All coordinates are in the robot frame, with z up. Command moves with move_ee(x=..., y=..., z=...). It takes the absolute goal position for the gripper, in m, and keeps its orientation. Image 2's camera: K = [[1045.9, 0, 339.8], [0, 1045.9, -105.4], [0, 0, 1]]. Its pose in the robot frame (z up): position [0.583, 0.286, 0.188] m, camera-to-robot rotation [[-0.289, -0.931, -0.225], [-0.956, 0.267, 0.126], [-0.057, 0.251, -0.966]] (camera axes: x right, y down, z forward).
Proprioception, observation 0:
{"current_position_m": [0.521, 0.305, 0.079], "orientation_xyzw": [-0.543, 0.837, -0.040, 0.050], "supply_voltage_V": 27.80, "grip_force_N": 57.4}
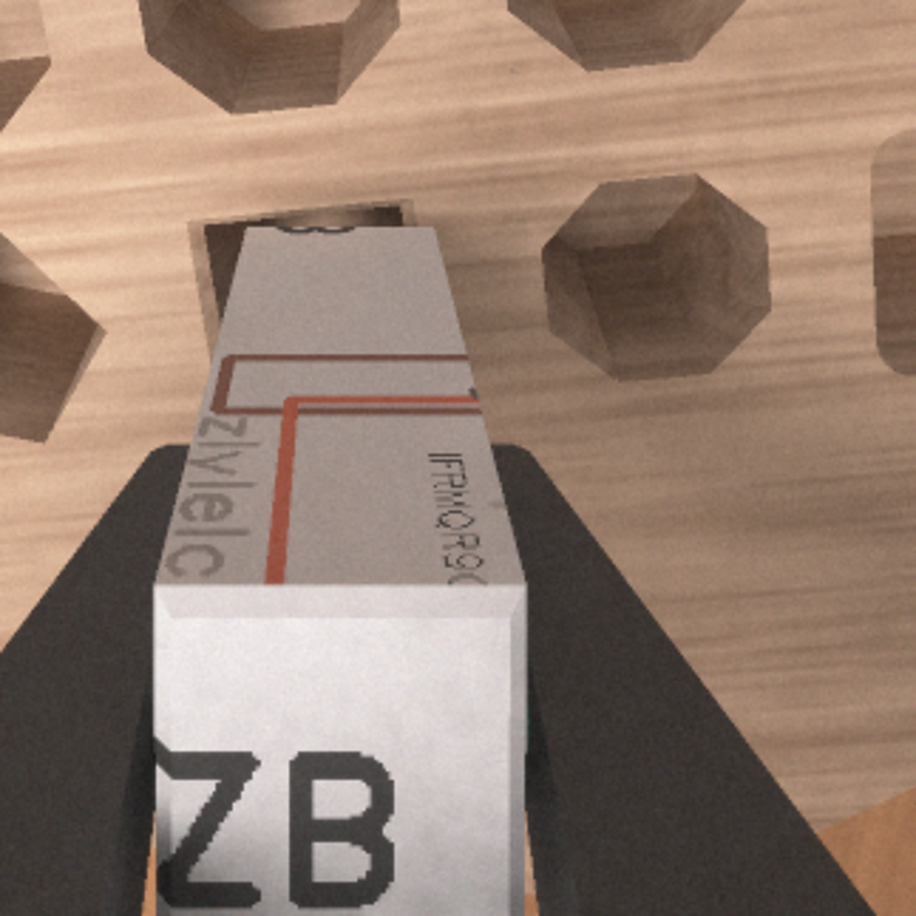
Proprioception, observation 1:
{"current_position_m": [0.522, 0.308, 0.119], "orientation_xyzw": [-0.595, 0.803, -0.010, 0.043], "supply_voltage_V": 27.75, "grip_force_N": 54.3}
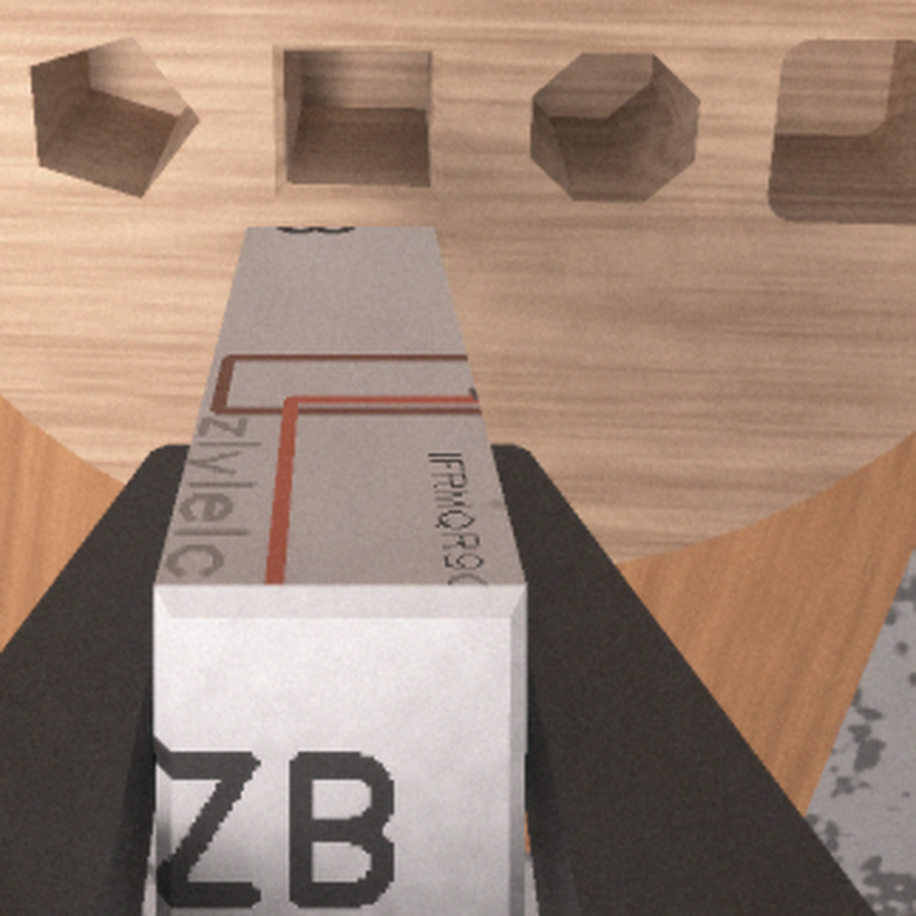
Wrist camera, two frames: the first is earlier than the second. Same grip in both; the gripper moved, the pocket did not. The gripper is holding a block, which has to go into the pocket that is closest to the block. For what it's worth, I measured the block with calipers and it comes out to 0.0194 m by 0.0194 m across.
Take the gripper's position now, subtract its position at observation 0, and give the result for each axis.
[0.001, 0.003, 0.040]
